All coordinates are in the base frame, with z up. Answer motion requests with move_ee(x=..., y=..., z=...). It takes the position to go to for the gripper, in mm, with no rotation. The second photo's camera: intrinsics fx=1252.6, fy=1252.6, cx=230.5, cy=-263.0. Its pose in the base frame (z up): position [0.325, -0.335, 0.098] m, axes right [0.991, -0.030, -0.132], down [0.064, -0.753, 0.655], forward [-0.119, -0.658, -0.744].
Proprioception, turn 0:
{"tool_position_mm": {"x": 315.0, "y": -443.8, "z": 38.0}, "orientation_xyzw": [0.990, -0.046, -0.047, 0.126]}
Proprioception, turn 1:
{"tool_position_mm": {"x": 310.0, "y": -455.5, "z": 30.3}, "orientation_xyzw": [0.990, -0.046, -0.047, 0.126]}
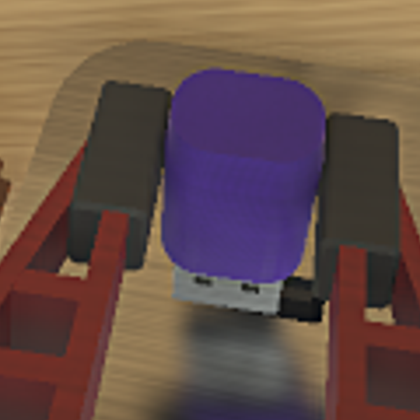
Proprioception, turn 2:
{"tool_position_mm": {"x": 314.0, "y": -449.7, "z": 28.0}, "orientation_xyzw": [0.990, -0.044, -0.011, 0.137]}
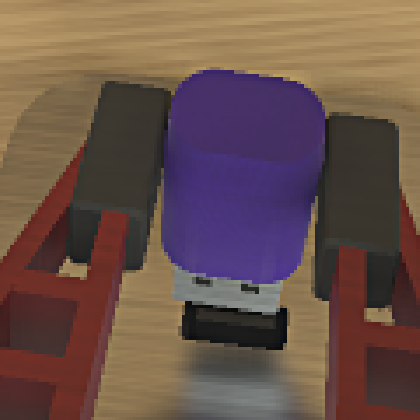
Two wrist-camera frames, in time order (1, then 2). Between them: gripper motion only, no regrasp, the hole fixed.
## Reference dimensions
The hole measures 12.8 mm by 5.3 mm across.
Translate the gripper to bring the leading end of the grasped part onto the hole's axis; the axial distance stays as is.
move_ee(x=314.6, y=-449.7, z=27.2)
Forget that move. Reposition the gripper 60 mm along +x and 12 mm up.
move_ee(x=374.0, y=-449.7, z=40.0)
